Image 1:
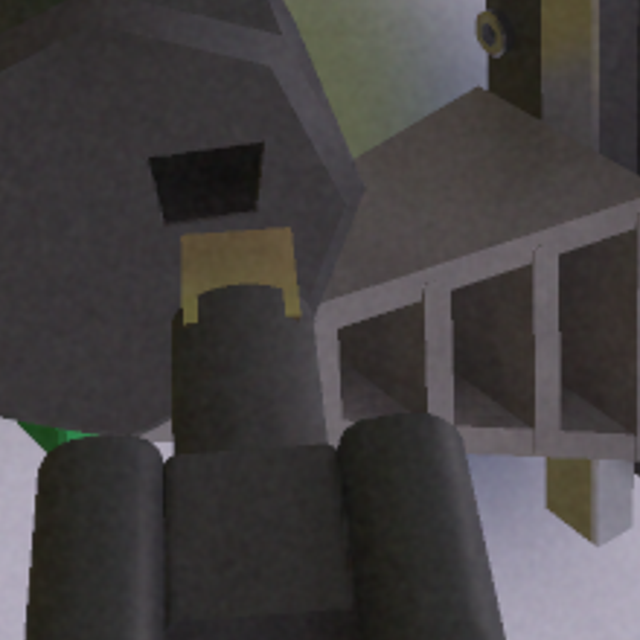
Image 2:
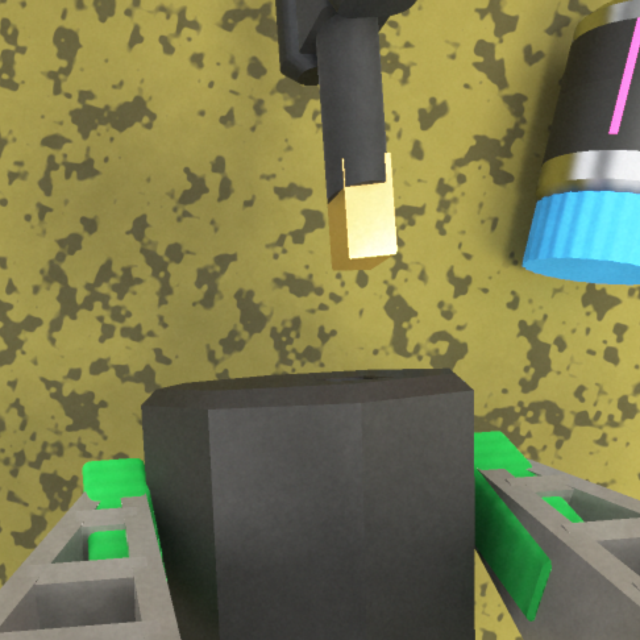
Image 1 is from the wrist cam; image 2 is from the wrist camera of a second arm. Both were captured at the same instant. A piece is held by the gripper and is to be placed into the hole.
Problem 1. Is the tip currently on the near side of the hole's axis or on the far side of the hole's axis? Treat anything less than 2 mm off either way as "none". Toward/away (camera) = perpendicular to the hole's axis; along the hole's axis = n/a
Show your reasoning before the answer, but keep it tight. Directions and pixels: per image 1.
Image 1: tip at (237, 259), hole at (207, 185)
Image 2: tip at (362, 263), hole at (351, 378)
Let g be the gap along the axis, d the offset away from image 1's camera, and s the offset to the right in image 1
s ≈ 0.6 mm
In image 1 it looks 5.4 mm out along the axis: 0.53 g + 0.85 d = 5.4
In image 2 it looks 12.3 mm out along the axis: 1.0 g - 0.02 d - 0.04 s = 12.3
Solving: g = 12.3 mm, d = -1.3 mm
Answer: none
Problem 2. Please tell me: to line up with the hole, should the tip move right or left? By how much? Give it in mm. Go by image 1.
Left, 0.6 mm
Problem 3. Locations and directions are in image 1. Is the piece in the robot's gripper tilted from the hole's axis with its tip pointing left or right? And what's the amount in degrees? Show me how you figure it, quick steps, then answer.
Tip at (237, 259)
30 mm back along its center line: (258, 565)
If it were straight, that would be at (325, 557)
The difference has a component of 67.3 px left
At about 18.21 px/mm, that's 67.3 / 18.21 = 3.7 mm
Its rear end leans asin(3.7 / 30) = 7° that way, so its tip points right
Answer: Right, 7°
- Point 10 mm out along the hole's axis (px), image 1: (229, 259)
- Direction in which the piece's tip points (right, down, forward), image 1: [-0.05, -0.34, 0.94]
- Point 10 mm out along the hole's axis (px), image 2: (349, 286)
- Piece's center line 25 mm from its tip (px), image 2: (346, 30)
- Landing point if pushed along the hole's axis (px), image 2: (364, 377)
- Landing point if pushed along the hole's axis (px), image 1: (211, 168)
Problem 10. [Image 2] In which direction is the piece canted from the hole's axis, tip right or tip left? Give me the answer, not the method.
Right
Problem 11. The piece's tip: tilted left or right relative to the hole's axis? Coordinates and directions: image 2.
Right
